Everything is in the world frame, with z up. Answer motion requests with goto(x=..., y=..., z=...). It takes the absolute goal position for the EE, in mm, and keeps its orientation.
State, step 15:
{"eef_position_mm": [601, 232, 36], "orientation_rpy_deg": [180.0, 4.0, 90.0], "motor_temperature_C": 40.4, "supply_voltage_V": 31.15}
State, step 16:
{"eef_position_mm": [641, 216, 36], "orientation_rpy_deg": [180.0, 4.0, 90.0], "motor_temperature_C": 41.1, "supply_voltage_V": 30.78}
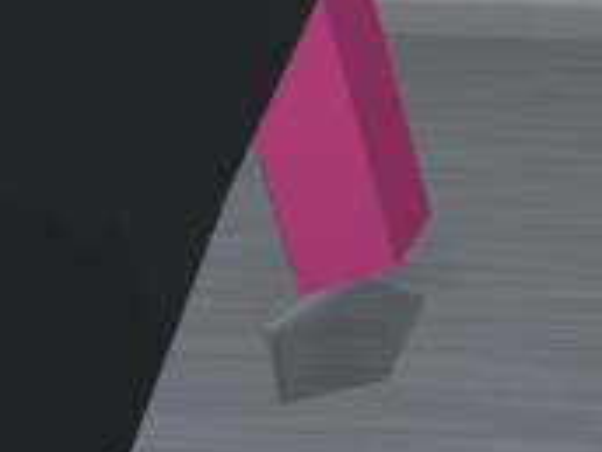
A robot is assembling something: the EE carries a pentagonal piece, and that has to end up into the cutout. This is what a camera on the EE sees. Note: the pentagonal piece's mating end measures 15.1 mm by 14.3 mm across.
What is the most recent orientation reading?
[180.0, 4.0, 90.0]
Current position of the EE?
[641, 216, 36]
